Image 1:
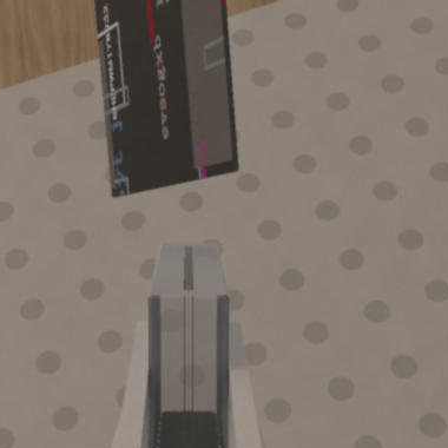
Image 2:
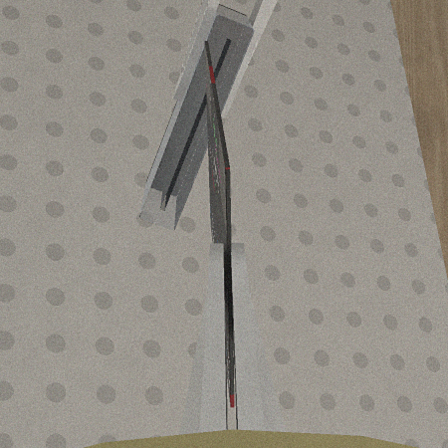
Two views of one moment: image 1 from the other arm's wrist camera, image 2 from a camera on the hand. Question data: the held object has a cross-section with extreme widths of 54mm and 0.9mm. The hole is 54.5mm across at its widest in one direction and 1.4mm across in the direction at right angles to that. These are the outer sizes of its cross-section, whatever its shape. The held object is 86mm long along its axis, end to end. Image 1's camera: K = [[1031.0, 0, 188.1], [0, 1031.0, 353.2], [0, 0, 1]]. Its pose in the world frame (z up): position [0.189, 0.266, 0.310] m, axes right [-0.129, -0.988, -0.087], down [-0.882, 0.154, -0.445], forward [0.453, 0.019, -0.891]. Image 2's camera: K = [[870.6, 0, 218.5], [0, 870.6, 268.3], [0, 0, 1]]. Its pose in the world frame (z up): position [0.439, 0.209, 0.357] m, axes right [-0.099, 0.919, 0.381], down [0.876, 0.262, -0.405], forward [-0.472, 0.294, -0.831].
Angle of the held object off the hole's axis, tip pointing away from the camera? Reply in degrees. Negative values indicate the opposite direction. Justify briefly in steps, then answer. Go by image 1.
If it were straight, the held object would be seen about 86° from end-on
It's seen about 93° from end-on
Its rear end leans 93 - 86 = 7° farther from the camera, so its tip points closer to the camera
So: -7

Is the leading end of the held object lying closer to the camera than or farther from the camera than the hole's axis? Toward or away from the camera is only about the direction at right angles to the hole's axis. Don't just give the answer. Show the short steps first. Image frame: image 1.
Image 1: tip at (166, 186), hole at (188, 264)
Image 2: tip at (209, 137), hole at (194, 127)
Let g be the gap along the axis, d the offset away from image 1's camera, and s the offset to the right in image 1
s ≈ -3.7 mm
In image 1 it looks 13.0 mm out along the axis: 0.99 g + 0.14 d = 13.0
In image 2 it looks 2.5 mm out along the axis: 0.22 g + 0.92 d - 0.33 s = 2.5
Solving: g = 13.4 mm, d = -1.8 mm
So: Closer

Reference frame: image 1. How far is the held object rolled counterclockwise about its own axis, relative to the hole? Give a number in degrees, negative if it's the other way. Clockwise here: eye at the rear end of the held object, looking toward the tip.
23

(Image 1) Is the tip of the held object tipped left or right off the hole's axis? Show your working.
Tip at (166, 186)
20 mm back along its center line: (156, 64)
If it were straight, that would be at (165, 62)
The difference has a component of 9.8 px left
At about 6.07 px/mm, that's 9.8 / 6.07 = 1.6 mm
Its rear end leans asin(1.6 / 20) = 5° that way, so its tip points right
So: Right

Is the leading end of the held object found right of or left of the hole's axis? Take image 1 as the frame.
Left

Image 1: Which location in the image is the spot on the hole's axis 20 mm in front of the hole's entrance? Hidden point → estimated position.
(188, 146)

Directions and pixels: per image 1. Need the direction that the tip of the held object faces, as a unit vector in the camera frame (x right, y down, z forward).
[0.08, 0.99, 0.11]

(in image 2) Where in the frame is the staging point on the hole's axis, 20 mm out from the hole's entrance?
(194, 144)

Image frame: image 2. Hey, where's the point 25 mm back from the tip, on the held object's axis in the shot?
(213, 172)

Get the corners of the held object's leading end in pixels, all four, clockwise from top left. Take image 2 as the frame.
(204, 45), (208, 45), (213, 219), (210, 219)

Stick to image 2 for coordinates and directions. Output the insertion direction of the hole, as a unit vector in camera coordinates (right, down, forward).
[-0.02, -0.37, 0.93]

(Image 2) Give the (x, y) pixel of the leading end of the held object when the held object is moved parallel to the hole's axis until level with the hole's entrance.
(208, 126)

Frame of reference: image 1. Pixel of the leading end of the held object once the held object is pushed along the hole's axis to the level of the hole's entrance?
(166, 265)
